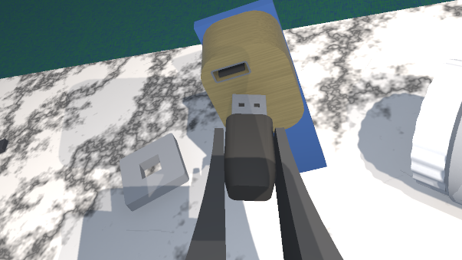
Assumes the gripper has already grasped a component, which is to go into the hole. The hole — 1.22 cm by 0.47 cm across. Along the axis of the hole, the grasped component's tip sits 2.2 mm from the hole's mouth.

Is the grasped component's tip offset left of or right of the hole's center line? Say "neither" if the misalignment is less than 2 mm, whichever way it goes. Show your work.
Tip at (248, 98), hole at (230, 72)
Gap along the axis ≈ 2.2 mm
Pushed straight in, it lands at (248, 94)
Its miss has a component of 15.8 px right
Scale that way ≈ 2.79 px/mm
Offset = 15.8 / 2.79 = 5.7 mm
Answer: Right
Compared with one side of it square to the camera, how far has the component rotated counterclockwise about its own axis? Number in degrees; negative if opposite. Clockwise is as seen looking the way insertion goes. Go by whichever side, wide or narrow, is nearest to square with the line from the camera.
-3
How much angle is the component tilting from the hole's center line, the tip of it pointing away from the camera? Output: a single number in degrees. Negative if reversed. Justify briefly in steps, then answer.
If it were straight, the component would be seen about 42° from end-on
It's seen about 43° from end-on
Its tail end leans 43 - 42 = 1° away from the camera, so its tip points toward the camera
Answer: -1
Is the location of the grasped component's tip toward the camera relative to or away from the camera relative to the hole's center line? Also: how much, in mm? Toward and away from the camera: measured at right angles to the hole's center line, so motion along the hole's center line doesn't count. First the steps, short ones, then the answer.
Tip at (248, 98), hole at (230, 72)
Gap along the axis ≈ 2.2 mm
Pushed straight in, it lands at (248, 94)
Its miss has a component of 23.6 px away from the camera
Scale that way ≈ 2.14 px/mm
Offset = 23.6 / 2.14 = 11.0 mm
Answer: 11.0 mm away
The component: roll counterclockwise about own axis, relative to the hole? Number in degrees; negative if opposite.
-20
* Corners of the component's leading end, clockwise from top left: (232, 93), (265, 94), (265, 103), (232, 102)
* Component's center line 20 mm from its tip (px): (249, 141)
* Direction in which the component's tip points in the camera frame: [0.04, -0.60, 0.80]
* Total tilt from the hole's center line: 3 degrees
